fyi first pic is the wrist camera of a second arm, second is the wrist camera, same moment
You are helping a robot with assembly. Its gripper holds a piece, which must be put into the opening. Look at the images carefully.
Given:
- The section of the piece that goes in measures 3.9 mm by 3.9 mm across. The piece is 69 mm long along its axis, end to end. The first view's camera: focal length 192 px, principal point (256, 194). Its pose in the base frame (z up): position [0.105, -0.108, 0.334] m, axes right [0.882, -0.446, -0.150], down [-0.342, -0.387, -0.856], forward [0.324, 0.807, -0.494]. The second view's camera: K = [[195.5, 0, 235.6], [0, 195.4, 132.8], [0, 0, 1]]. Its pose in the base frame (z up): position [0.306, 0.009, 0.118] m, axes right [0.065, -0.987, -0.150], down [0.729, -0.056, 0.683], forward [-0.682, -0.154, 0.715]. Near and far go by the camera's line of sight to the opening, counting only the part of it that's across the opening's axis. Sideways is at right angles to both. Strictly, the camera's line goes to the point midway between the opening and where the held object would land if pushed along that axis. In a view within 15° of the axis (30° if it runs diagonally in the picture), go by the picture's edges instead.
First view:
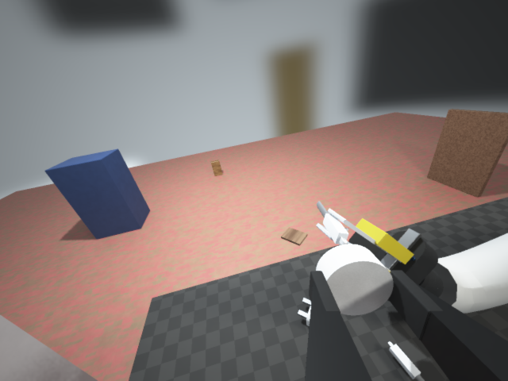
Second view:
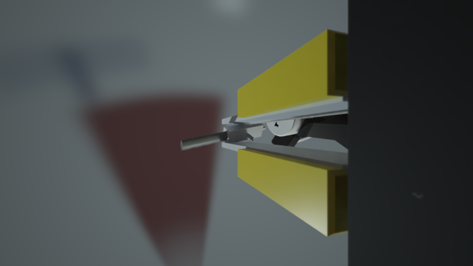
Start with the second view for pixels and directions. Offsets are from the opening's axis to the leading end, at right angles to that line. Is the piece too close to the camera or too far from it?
Too close
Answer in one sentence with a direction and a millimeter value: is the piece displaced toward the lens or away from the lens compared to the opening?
It is displaced 10.8 mm toward the lens.
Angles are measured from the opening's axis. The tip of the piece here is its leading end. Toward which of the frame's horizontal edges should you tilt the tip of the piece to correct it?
Toward the bottom edge
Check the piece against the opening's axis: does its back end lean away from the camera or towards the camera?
Away
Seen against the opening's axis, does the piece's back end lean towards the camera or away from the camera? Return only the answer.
Away
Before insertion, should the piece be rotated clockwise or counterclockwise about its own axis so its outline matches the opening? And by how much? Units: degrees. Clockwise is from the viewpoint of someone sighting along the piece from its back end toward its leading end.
Unclear from this view: somewhere between 40° clockwise and 1° counterclockwise. A closer look or another angle would help.
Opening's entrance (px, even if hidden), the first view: (349, 258)
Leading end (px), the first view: (344, 243)
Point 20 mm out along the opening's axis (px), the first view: (336, 240)
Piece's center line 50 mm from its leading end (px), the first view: (323, 212)
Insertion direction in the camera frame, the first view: [-0.02, 0.31, -0.95]
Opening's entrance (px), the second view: (276, 125)
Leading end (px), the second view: (264, 127)
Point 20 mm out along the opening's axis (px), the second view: (260, 127)
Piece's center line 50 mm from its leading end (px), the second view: (209, 139)
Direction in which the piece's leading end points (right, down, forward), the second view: [0.82, -0.18, 0.54]
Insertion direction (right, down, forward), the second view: [0.81, -0.12, 0.58]
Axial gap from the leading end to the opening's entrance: 25.9 mm
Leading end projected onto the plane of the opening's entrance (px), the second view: (285, 124)
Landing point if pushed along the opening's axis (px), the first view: (363, 267)
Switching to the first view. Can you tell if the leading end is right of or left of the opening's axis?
Right
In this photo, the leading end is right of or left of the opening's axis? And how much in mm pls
Right, 3.1 mm
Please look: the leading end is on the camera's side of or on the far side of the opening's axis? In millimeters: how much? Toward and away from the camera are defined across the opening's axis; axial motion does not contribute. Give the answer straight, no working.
Far side, 10.4 mm
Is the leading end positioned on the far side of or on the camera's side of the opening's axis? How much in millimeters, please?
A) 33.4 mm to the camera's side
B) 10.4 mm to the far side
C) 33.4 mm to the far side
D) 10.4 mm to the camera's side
B
